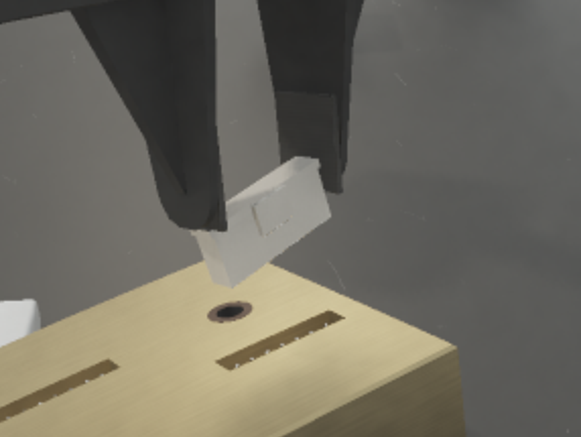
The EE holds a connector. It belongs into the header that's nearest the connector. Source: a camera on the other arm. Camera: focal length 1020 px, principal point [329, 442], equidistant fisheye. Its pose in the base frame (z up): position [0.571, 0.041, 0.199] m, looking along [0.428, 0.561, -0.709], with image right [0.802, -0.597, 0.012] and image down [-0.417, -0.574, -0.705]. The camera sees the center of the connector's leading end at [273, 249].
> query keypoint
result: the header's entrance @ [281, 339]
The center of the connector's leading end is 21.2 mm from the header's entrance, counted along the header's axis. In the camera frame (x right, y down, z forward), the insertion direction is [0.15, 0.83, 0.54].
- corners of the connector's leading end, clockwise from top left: [213, 283], [311, 213], [331, 217], [232, 289]
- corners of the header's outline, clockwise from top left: [213, 361], [328, 309], [346, 317], [229, 371]
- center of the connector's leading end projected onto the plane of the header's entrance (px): [289, 332]
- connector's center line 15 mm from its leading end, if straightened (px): [262, 187]
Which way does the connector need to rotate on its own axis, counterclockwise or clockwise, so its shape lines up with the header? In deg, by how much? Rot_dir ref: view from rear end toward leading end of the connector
clockwise, 10 degrees
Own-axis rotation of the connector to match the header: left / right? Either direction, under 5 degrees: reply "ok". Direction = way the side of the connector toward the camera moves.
left
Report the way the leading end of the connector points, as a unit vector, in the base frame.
[0.15, -0.24, -0.96]
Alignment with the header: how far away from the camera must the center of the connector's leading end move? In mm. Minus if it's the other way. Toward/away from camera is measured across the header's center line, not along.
-3
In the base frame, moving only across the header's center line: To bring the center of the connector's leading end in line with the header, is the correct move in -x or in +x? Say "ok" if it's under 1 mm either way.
-x
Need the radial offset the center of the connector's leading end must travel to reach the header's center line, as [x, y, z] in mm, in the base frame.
[-3.3, -1.5, 0.4]
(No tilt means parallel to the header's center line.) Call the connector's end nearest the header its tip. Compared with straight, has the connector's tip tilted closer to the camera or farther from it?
Farther from the camera.
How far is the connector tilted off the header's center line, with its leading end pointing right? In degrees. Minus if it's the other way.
7
